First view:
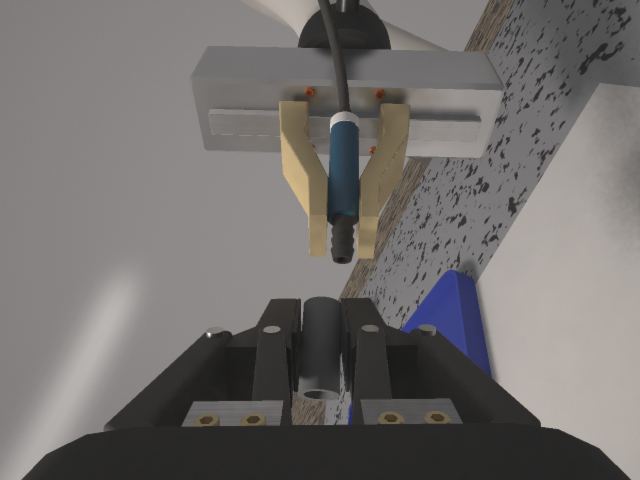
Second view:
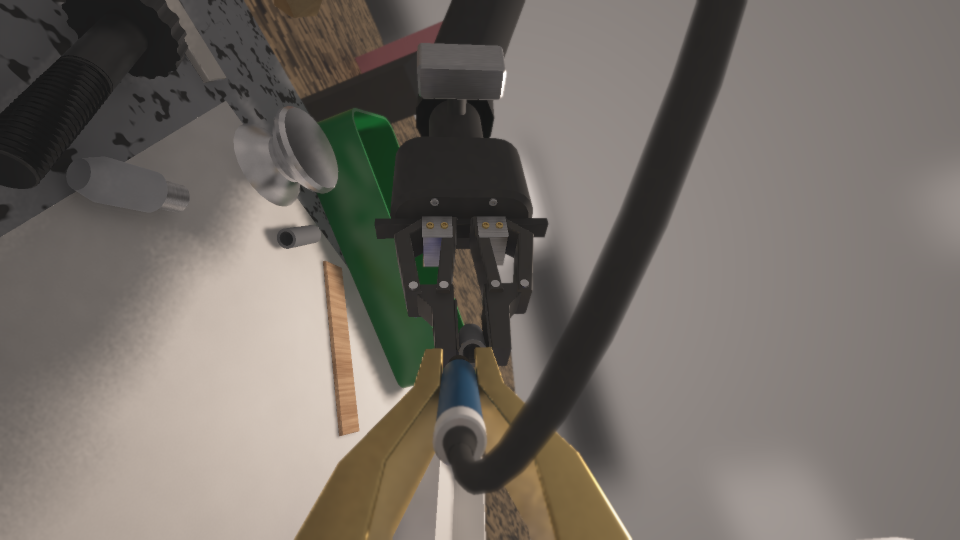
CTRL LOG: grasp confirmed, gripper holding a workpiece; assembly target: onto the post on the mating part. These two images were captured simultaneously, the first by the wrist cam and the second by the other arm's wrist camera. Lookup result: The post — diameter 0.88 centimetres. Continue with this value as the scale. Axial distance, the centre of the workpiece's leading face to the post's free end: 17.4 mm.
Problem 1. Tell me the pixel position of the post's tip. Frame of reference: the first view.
(342, 259)
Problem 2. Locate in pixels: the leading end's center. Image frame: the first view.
(322, 304)
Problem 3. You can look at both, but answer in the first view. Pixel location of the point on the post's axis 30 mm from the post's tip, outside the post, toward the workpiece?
(340, 341)
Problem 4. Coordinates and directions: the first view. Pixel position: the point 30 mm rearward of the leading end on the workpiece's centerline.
(318, 393)
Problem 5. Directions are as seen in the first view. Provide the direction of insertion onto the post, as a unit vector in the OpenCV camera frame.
[0.04, -0.87, 0.50]
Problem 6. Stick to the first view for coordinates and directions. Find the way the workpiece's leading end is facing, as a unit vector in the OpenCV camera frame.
[0.05, -0.83, 0.56]
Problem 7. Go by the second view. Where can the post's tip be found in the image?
(458, 363)
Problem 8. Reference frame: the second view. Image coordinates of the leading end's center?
(472, 353)
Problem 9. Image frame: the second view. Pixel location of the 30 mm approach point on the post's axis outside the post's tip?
(458, 346)
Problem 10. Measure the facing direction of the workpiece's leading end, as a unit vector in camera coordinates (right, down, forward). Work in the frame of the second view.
[0.05, 0.10, -0.99]
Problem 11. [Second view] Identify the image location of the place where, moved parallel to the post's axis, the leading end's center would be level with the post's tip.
(474, 363)
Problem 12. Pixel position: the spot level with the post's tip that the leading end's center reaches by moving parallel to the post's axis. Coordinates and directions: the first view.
(324, 259)
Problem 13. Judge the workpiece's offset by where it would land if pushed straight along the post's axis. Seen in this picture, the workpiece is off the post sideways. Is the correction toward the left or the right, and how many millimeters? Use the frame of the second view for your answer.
Toward the left, 6.4 mm
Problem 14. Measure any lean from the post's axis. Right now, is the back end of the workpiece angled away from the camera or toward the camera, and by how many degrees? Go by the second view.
Toward the camera, 4 degrees
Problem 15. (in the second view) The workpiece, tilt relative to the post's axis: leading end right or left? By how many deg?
left, 1°
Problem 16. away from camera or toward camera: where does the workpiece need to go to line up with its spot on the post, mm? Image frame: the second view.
toward camera, 0.9 mm
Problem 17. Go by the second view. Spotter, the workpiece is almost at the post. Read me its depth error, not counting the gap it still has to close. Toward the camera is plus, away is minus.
-0.9 mm
